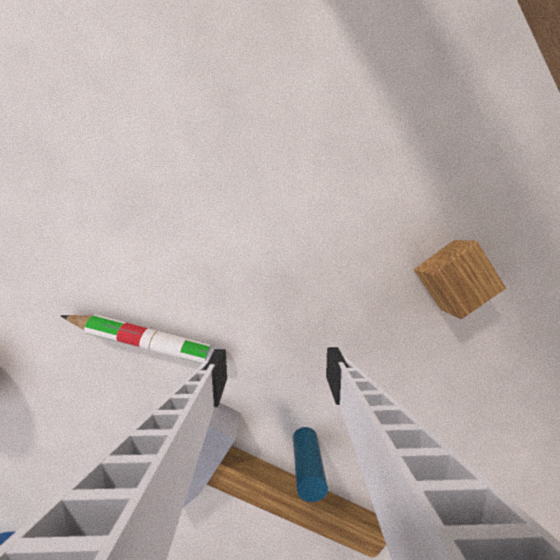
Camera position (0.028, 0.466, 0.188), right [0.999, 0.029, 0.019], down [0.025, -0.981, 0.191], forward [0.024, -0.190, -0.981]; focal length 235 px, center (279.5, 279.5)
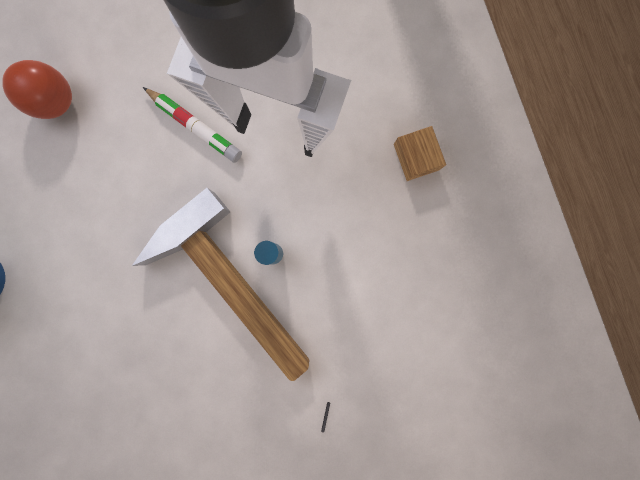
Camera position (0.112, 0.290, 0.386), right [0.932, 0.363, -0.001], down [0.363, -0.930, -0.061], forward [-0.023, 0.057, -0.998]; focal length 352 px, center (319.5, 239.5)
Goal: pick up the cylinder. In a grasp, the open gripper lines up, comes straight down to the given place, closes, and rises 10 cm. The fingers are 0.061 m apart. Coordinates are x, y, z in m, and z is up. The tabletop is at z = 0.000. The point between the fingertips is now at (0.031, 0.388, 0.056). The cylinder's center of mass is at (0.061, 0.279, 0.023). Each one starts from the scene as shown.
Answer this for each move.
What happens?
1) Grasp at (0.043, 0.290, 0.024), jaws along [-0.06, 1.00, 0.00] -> It slips out as the fingers close.
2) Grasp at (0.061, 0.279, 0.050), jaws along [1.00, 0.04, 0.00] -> The fingers miss it, and close on air.
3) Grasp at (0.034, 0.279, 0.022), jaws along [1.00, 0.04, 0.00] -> A finger hits the cylinder on the way in.
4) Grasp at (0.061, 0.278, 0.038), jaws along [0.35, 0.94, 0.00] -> It's held firmly, and lifts cleanly.
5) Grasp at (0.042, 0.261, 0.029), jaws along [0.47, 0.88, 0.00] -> A finger hits the cylinder on the way in.
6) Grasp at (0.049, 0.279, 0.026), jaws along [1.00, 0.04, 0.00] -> It's held firmly, and lifts cleanly.
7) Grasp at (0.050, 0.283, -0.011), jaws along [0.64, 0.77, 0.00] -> A finger hits the hammer on the way in.
